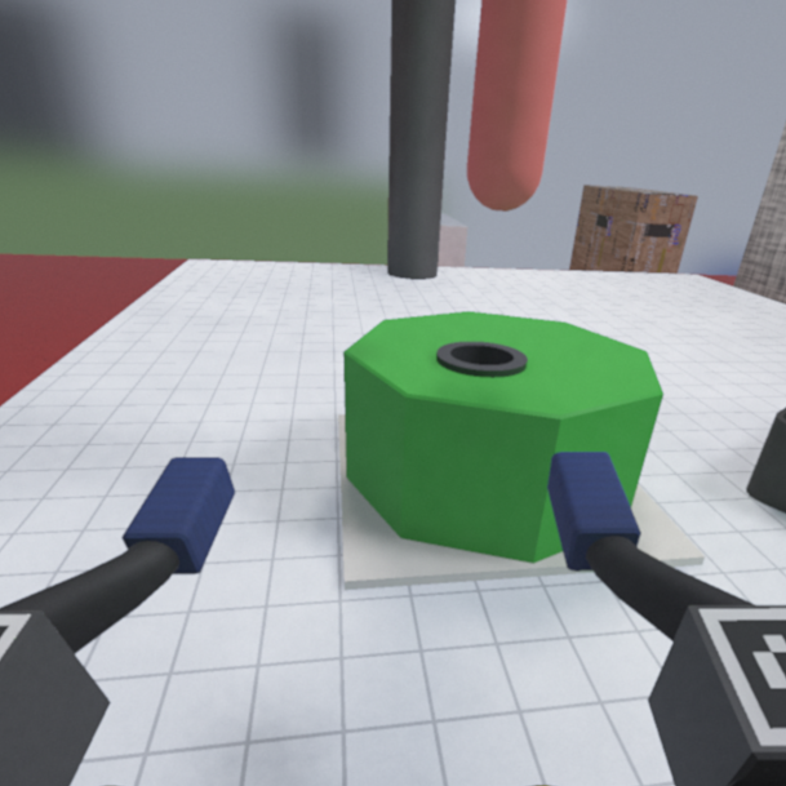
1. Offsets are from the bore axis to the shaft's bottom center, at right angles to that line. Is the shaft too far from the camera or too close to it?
Too close to the camera, by 5 mm.
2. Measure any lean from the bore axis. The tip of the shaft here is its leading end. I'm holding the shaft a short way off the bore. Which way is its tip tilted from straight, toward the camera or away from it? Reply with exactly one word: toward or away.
toward
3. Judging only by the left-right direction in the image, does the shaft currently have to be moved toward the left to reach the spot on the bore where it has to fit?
Yes
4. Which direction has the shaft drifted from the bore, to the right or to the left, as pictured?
It has drifted to the right.
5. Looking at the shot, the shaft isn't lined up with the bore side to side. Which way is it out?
Right
